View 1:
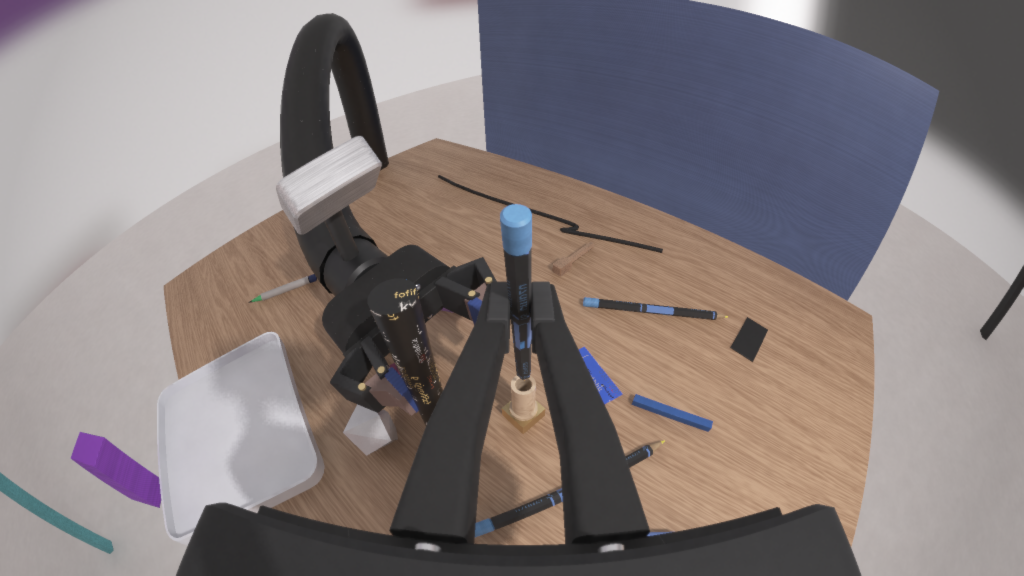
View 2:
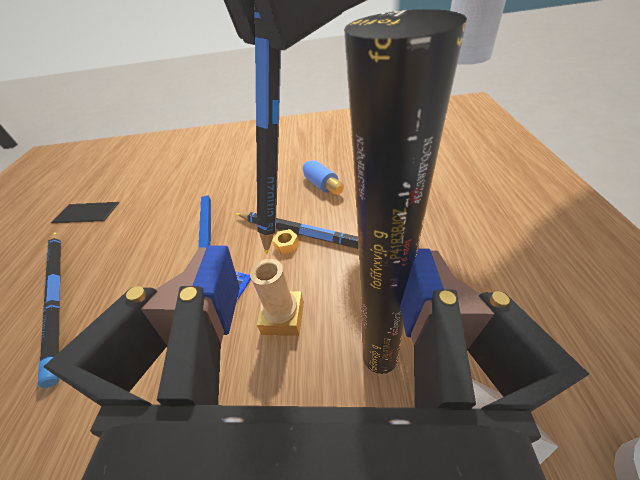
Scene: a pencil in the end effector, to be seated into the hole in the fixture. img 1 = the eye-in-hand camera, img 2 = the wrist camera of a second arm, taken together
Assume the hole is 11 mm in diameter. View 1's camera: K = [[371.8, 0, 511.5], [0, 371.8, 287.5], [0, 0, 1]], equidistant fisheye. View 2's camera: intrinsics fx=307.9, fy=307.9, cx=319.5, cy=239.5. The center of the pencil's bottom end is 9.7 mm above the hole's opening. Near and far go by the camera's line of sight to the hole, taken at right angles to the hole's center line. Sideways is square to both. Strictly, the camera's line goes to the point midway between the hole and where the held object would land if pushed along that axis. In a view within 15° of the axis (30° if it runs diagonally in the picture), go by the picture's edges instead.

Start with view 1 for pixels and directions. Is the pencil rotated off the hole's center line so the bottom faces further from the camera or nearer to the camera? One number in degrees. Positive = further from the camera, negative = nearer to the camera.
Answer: 16
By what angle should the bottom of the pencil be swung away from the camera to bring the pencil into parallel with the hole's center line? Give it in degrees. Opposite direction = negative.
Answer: -16
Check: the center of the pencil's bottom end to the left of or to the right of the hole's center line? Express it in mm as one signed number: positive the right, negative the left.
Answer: 0.6
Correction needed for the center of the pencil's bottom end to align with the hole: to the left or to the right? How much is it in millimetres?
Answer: Left, 0.6 mm
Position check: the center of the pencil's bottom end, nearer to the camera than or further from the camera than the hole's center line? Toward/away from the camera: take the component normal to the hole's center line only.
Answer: Nearer
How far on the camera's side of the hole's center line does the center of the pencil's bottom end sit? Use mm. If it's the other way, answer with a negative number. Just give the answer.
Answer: 3.3
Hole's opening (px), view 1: (523, 384)
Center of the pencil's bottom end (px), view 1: (524, 380)
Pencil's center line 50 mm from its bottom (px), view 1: (522, 350)
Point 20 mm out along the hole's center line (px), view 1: (523, 366)
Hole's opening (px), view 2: (266, 271)
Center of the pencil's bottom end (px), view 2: (266, 254)
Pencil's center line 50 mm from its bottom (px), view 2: (267, 153)
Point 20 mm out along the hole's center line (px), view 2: (256, 243)
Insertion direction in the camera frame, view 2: [0.11, 0.70, 0.70]
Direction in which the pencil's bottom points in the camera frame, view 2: [-0.11, 0.81, 0.58]
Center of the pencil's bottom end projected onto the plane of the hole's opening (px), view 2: (271, 266)
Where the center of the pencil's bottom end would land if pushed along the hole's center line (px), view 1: (524, 388)
